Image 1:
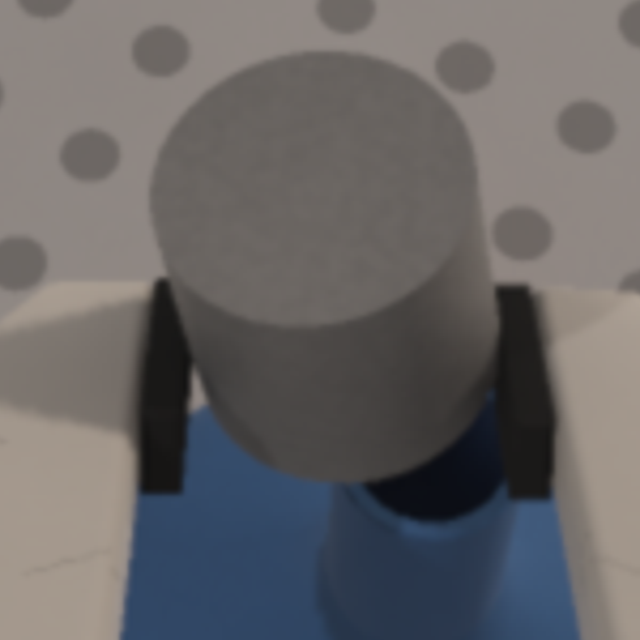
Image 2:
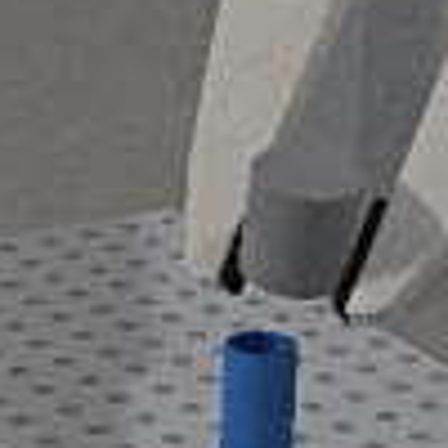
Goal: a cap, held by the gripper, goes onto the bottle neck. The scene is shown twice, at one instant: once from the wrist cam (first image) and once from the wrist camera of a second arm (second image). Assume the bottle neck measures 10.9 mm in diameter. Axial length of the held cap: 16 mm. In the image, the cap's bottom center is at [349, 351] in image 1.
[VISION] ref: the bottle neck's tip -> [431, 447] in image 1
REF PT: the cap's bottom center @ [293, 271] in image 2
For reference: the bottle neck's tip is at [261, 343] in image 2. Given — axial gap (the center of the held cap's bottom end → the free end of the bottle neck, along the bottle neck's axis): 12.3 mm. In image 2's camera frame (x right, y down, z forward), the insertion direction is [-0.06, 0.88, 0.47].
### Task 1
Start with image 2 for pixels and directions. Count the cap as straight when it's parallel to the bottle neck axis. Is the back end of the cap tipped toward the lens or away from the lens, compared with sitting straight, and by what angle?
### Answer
Toward the lens, 9°
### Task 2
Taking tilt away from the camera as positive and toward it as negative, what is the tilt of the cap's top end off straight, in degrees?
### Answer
-9°
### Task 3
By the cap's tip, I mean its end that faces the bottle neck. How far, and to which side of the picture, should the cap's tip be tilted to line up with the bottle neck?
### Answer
4° to the right
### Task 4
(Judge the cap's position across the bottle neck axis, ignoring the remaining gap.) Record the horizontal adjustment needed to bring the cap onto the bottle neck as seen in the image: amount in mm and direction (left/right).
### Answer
4.2 mm left
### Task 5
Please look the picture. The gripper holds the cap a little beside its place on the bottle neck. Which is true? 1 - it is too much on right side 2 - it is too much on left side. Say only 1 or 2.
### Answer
1
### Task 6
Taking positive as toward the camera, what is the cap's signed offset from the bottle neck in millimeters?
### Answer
+2.4 mm
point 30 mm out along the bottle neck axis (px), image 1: [463, 204]
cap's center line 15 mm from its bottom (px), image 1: [314, 193]
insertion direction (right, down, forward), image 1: [0.00, 0.46, 0.89]
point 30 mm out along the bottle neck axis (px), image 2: [269, 143]
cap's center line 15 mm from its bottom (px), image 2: [306, 177]
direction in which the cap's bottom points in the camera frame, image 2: [-0.14, 0.78, 0.60]
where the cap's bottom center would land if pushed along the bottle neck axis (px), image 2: [289, 351]
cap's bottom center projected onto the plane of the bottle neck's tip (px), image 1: [343, 441]
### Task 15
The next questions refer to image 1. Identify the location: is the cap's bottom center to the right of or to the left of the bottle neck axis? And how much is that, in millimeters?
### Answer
left, 4.9 mm
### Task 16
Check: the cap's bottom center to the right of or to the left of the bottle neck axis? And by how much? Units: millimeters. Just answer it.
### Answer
left, 4.9 mm
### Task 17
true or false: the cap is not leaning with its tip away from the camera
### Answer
true
